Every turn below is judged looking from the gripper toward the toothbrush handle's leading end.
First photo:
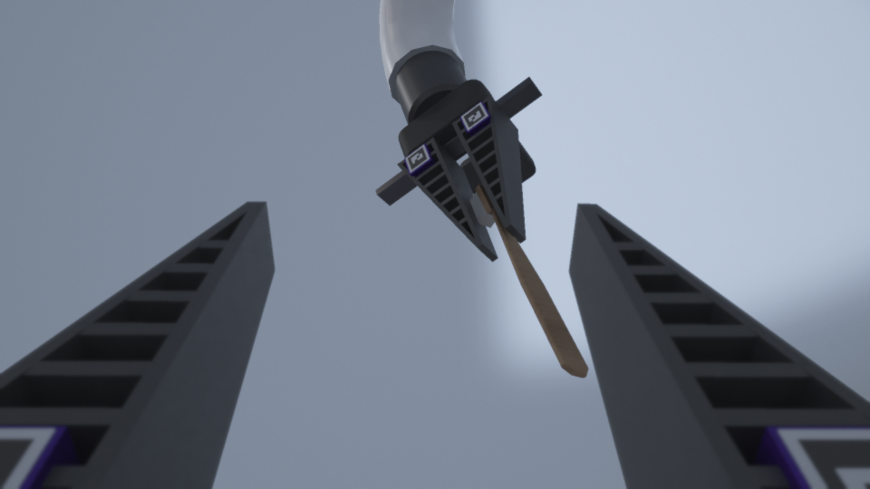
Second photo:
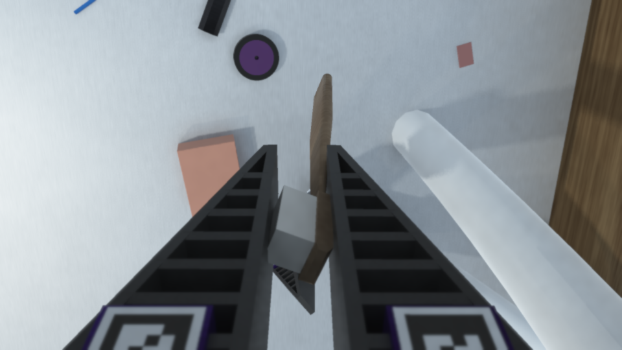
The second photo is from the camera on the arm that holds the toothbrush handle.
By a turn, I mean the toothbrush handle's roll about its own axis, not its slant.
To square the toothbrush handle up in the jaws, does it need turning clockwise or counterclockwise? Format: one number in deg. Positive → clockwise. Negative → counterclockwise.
-21
